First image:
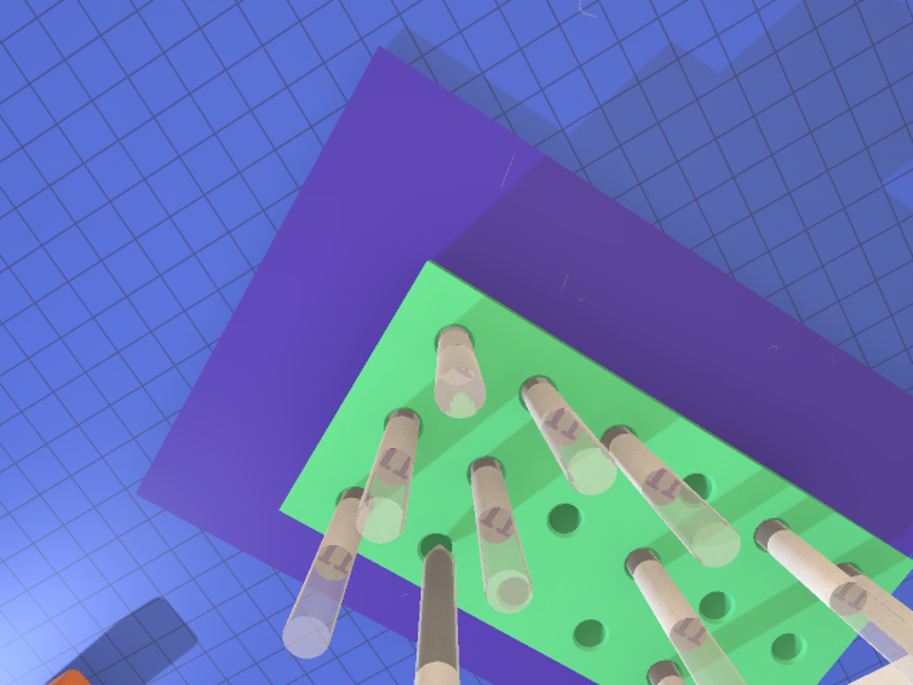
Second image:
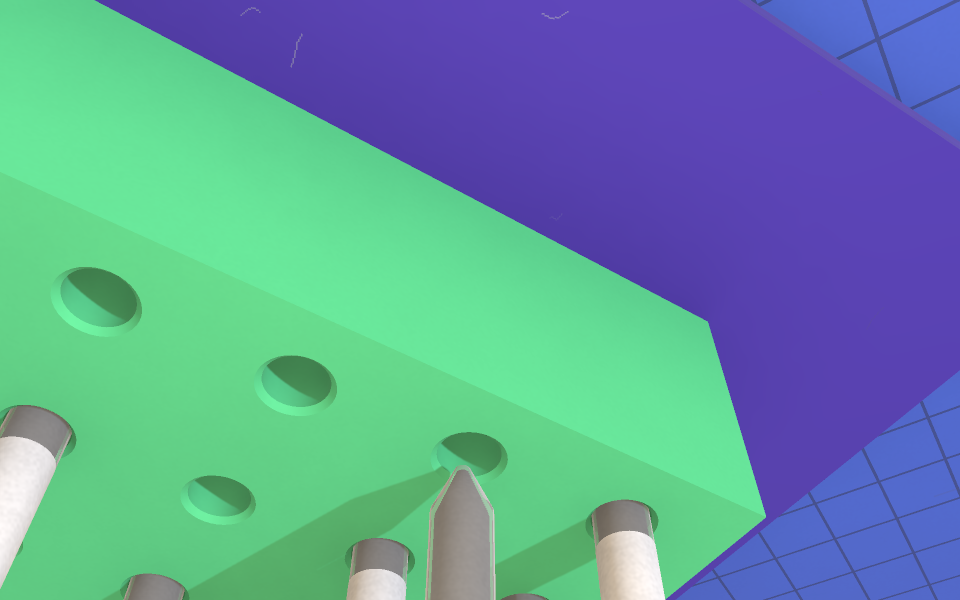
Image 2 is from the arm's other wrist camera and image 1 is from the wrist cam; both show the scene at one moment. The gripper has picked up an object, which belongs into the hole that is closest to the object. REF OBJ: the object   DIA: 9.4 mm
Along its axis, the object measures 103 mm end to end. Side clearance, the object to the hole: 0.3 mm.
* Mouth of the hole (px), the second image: (469, 459)
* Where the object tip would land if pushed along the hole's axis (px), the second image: (462, 464)
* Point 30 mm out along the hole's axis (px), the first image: (434, 614)
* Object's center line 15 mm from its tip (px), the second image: (461, 550)
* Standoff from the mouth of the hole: 1.1 mm
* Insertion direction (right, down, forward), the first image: [-0.01, -0.17, 0.98]
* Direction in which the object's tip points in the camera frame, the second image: [0.00, -0.61, 0.79]
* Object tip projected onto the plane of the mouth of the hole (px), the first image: (439, 546)
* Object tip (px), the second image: (462, 470)
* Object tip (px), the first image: (439, 548)

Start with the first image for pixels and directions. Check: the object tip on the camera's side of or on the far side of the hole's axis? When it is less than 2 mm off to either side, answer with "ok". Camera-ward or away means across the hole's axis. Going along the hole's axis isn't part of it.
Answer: ok

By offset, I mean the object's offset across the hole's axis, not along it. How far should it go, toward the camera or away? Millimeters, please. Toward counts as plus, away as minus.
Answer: -1.2 mm
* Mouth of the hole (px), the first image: (436, 549)

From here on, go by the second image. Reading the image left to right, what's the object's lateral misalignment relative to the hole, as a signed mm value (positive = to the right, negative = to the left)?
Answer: -0.9 mm

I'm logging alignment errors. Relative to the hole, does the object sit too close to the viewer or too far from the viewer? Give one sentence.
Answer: It sits too far from the viewer.

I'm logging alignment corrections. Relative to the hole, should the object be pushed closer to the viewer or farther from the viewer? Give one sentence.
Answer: It should be pushed closer to the viewer.
